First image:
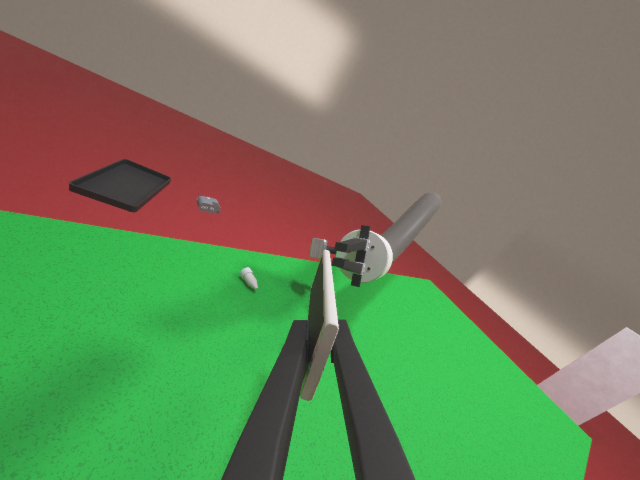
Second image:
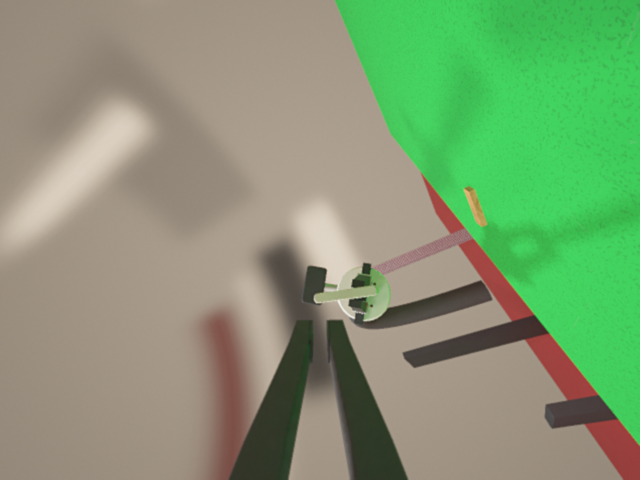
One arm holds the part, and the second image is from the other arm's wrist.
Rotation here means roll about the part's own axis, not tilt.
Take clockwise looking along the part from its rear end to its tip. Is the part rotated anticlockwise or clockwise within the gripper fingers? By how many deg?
clockwise, 18°
